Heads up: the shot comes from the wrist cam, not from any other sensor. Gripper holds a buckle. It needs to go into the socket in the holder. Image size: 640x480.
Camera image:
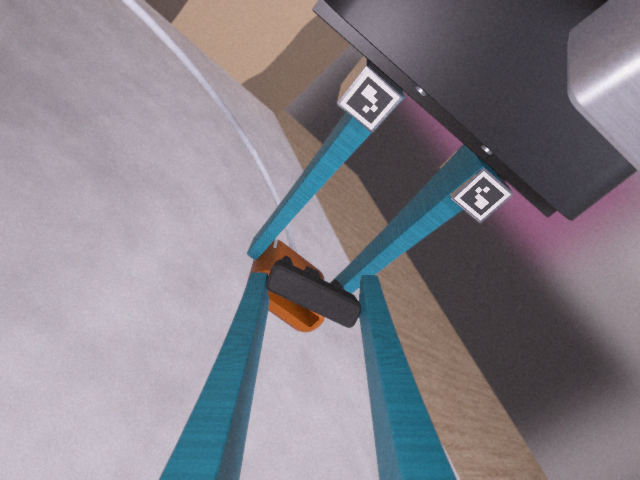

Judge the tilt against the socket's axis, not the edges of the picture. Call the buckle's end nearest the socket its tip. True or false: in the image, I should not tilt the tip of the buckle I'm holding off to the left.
True

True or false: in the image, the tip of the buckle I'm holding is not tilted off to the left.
False

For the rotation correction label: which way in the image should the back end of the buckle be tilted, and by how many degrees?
Left, 2°

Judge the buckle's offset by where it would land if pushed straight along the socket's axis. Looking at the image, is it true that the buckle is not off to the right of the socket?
No

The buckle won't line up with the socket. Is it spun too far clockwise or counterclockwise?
It's spun 14° too far counterclockwise.

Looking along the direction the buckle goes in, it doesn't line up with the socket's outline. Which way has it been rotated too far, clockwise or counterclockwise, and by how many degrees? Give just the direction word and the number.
counterclockwise 14

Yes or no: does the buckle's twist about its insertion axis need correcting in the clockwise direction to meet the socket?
Yes

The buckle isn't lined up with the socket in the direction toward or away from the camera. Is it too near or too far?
Too near

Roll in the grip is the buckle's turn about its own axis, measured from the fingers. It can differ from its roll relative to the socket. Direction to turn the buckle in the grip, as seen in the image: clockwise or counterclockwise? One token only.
counterclockwise

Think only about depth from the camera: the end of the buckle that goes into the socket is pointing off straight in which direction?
Away from the camera

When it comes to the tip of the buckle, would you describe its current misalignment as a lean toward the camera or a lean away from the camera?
Away

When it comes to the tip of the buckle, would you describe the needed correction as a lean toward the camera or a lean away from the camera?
Toward
